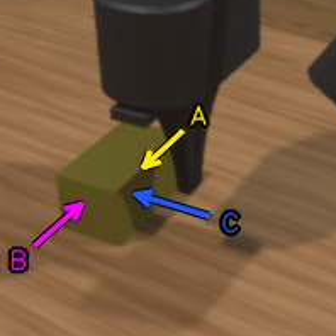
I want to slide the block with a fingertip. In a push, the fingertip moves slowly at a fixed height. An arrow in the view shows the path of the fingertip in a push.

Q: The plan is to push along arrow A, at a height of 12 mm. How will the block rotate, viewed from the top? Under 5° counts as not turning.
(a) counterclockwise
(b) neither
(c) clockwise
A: b
